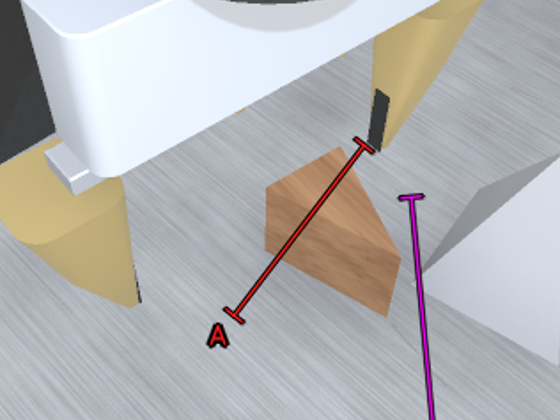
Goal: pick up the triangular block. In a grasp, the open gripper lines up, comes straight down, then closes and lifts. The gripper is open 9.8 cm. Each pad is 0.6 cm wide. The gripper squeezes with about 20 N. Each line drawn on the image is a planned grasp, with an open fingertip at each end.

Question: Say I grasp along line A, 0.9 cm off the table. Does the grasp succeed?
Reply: Yes
